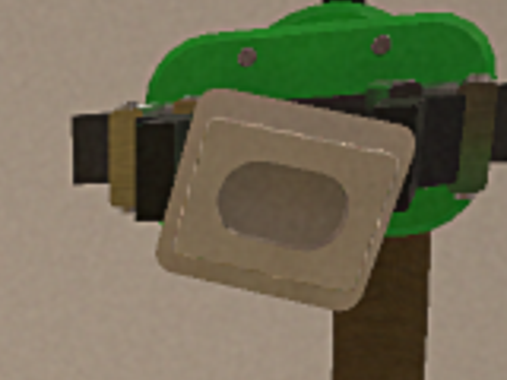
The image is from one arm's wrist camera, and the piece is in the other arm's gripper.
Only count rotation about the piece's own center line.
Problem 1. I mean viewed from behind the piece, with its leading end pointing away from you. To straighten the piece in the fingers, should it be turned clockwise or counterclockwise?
clockwise
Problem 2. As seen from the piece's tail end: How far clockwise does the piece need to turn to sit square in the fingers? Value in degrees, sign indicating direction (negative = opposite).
+15.2
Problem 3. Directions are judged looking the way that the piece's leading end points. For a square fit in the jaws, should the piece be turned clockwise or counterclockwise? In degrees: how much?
clockwise, 15.2°
